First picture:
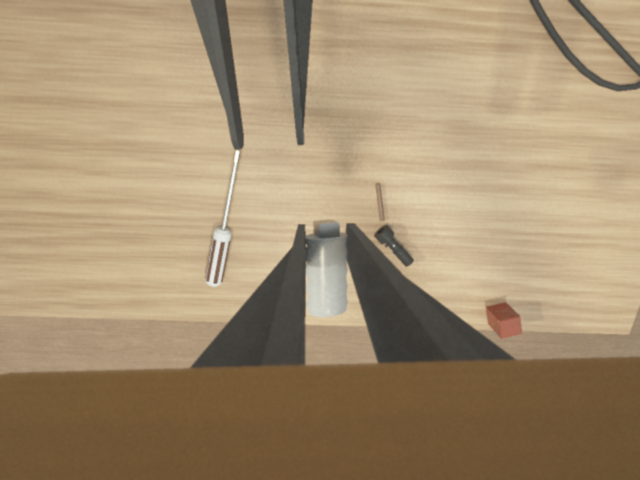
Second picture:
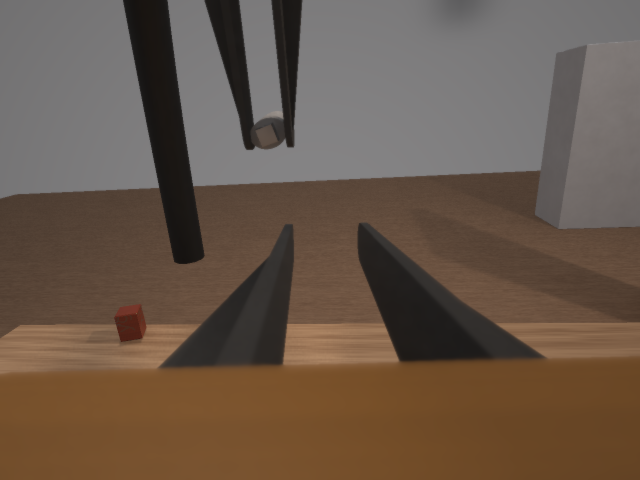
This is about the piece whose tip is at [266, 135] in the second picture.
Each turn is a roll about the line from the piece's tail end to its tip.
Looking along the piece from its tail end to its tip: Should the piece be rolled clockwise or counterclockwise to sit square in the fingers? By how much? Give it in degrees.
17° counterclockwise
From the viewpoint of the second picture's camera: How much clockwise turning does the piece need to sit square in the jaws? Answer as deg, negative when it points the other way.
+17
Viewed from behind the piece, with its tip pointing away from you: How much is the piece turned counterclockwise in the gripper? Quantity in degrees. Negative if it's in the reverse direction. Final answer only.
-17
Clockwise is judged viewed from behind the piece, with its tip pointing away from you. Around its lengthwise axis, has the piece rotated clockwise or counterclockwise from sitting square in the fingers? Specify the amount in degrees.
17° clockwise
